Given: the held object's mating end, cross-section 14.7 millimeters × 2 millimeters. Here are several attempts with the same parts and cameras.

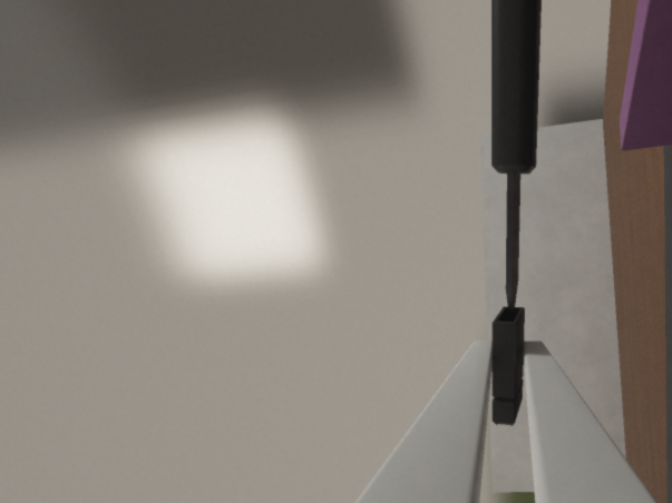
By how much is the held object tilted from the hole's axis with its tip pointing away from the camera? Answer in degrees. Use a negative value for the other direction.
0
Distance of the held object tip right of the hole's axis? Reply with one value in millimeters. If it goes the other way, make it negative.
0.8
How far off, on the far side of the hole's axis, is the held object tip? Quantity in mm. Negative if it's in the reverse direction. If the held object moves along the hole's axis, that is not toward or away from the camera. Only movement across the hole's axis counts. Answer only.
-0.1
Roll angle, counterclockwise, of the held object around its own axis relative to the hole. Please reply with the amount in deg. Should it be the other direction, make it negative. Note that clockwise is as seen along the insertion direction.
0
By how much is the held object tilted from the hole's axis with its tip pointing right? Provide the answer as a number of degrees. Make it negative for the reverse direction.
0
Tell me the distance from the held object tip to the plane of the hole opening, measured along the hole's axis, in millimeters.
2.0 mm

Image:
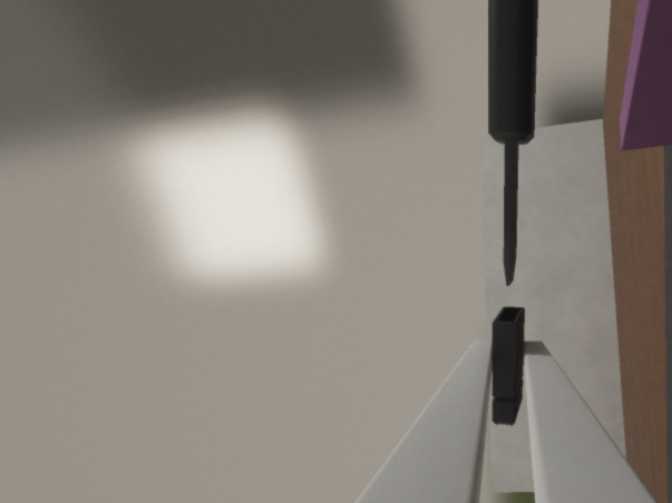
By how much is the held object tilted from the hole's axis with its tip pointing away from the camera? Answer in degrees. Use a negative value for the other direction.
0
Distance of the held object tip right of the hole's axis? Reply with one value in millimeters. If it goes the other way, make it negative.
0.0
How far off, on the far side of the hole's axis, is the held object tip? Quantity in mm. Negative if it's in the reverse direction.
0.0
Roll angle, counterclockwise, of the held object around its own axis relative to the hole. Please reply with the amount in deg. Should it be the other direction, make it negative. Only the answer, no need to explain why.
0
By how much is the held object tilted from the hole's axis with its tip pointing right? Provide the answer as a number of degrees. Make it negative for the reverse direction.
0
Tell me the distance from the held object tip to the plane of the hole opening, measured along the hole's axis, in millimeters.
10.5 mm

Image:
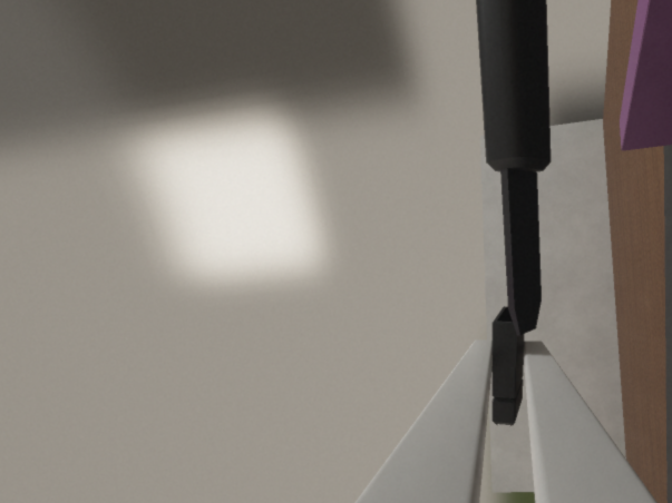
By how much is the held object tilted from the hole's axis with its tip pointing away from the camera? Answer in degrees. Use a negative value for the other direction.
-5
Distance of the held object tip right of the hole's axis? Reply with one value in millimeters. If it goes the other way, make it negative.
5.4
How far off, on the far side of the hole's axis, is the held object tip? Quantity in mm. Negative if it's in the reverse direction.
-27.2
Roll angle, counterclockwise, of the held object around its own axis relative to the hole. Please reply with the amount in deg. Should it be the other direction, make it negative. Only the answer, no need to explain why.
-23
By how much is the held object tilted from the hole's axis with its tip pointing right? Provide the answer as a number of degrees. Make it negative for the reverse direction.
4
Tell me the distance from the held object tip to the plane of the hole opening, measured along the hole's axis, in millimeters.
2.5 mm
